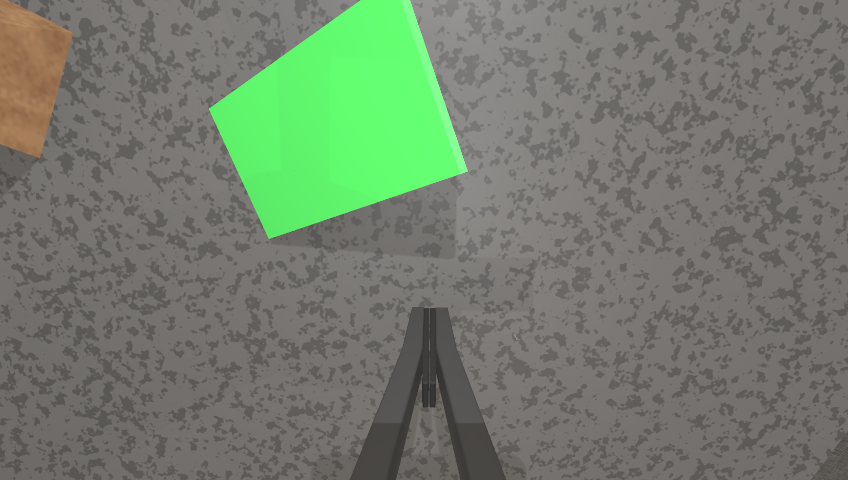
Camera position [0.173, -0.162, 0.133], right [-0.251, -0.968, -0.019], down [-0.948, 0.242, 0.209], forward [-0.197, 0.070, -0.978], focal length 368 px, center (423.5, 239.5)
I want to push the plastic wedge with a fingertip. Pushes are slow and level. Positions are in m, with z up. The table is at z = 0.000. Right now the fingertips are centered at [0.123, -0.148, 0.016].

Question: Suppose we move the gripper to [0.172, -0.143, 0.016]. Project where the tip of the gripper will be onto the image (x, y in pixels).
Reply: [376, 181]

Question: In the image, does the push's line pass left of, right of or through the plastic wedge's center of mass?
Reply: Through it

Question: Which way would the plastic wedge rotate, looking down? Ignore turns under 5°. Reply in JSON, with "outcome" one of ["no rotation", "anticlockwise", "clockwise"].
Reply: {"outcome": "no rotation"}

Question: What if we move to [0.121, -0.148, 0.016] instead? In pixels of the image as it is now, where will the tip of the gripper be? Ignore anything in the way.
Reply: [430, 323]

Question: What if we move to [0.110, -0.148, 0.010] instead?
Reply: [438, 345]
